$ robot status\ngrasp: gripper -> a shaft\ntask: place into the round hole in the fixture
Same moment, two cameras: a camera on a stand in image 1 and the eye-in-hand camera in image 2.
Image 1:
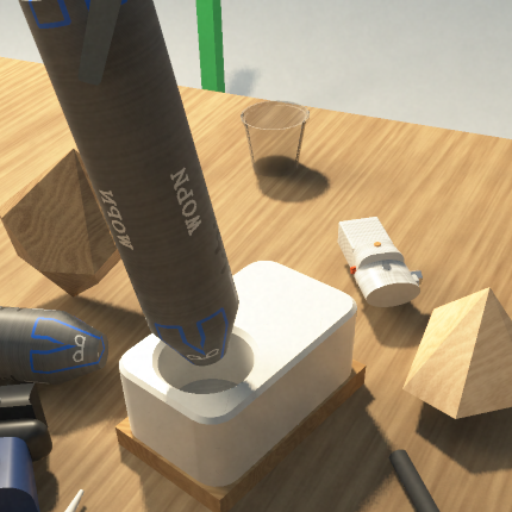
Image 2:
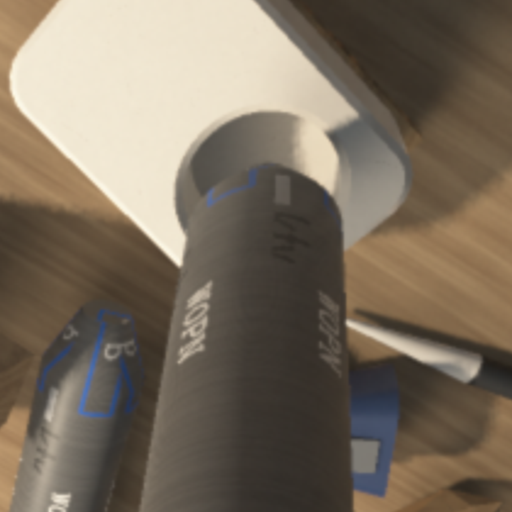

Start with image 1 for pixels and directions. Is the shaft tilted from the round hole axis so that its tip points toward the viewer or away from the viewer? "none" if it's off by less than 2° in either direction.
none

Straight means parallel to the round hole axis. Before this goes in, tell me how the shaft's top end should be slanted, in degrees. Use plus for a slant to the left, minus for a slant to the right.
-11°

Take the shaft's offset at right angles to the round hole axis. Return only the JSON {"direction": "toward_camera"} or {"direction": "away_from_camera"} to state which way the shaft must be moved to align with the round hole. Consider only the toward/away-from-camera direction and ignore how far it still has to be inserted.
{"direction": "away_from_camera"}

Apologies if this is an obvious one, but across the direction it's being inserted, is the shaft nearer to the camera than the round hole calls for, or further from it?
nearer
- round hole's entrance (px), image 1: (205, 355)
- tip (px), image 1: (207, 351)
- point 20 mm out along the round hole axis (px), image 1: (201, 312)
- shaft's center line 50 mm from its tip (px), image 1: (167, 235)
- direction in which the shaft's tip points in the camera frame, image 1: [0.27, 0.72, 0.64]
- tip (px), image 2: (265, 192)
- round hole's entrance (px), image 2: (259, 191)
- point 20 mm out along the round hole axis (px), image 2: (258, 221)
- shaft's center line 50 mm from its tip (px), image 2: (256, 323)
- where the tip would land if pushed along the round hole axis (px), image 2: (265, 188)
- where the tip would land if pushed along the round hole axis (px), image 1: (207, 358)
